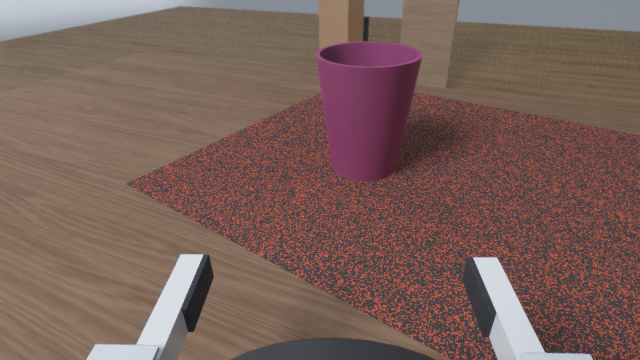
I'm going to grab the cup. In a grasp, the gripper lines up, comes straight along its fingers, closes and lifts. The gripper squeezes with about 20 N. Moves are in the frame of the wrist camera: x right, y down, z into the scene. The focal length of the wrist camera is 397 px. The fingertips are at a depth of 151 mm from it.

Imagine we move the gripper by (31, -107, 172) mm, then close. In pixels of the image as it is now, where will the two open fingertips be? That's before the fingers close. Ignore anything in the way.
(307, 89) and (425, 88)

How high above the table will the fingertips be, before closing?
68 mm

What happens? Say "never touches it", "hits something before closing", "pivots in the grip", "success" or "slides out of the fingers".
success

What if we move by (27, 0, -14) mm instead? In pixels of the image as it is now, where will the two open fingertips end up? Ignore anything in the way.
(278, 273) and (557, 277)

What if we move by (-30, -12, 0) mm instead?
(133, 235) and (383, 237)

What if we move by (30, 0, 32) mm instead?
(294, 250) and (504, 252)

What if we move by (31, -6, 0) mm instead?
(292, 250) and (546, 252)

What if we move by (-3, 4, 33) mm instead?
(224, 259) and (431, 261)

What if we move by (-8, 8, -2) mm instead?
(189, 288) and (444, 292)

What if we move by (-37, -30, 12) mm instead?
(131, 187) and (363, 187)

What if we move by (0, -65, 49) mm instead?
(237, 116) and (428, 115)
